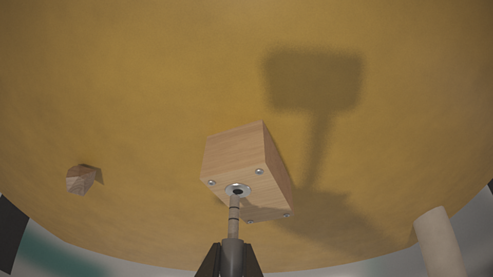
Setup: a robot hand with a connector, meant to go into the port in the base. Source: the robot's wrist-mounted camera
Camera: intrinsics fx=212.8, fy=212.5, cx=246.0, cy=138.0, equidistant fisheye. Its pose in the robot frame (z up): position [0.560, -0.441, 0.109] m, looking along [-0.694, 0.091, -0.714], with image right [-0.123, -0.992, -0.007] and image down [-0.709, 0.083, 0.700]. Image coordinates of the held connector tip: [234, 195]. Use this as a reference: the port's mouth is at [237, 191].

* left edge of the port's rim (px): [232, 191]
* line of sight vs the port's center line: 58.8°
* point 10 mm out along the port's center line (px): [237, 205]
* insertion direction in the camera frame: [0.01, -0.70, 0.71]
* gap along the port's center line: 2.2 mm
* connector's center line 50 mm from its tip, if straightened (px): [231, 273]
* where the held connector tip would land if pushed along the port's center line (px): [235, 192]
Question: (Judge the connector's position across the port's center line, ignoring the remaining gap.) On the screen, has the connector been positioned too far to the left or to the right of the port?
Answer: It has been positioned too far to the left.
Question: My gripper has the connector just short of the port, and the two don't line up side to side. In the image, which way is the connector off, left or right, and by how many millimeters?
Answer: Left, 1.9 mm
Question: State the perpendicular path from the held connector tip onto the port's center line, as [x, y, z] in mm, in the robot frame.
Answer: [1.2, -2.1, 0.0]
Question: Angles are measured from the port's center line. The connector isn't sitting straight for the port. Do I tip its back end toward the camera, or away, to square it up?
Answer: Toward
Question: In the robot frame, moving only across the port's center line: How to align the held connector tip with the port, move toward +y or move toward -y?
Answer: -y
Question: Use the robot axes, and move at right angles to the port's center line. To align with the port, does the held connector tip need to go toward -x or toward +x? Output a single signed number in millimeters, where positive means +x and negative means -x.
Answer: +1.2
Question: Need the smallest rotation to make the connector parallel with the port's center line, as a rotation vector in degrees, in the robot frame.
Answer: [1, 3, 0]
